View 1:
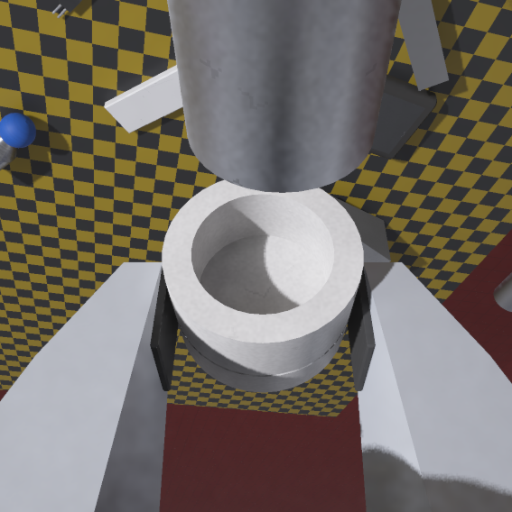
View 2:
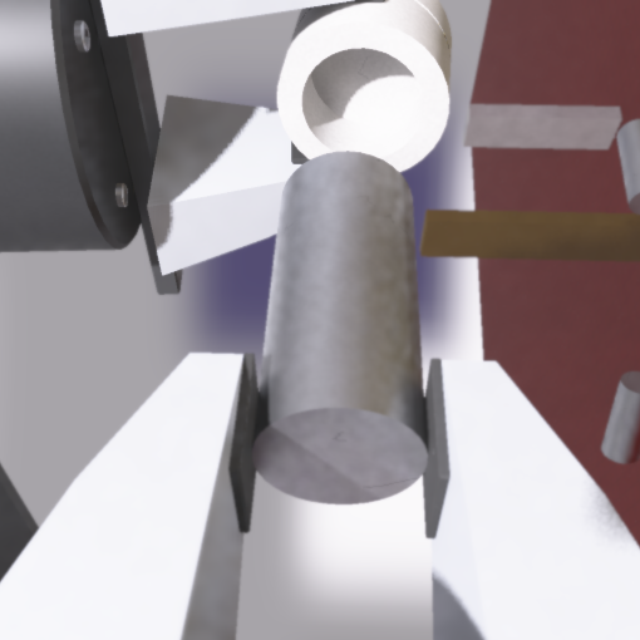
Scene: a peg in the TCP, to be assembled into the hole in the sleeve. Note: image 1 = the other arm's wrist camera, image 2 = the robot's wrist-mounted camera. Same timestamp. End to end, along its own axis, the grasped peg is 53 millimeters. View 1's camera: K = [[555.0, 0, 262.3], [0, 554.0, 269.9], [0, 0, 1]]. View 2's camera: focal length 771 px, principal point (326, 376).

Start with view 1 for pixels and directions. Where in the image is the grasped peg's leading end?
(280, 125)
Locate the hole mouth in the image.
(262, 250)
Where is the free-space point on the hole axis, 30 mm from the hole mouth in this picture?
(262, 116)
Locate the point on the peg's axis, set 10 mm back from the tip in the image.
(282, 52)
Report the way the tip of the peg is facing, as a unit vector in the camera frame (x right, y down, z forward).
[0.01, 0.59, 0.81]
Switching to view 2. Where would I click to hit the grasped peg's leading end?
(346, 207)
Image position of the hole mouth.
(362, 106)
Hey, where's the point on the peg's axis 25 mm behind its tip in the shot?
(343, 309)
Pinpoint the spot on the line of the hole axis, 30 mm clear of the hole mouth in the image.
(345, 202)
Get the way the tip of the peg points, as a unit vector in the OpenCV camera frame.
[0.03, -0.77, 0.63]
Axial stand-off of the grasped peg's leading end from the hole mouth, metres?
0.0285 m
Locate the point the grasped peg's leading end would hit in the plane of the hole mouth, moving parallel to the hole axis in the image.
(362, 116)
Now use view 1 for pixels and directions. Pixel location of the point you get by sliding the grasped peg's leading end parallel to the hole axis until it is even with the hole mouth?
(275, 250)
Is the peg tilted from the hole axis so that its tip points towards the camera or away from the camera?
towards
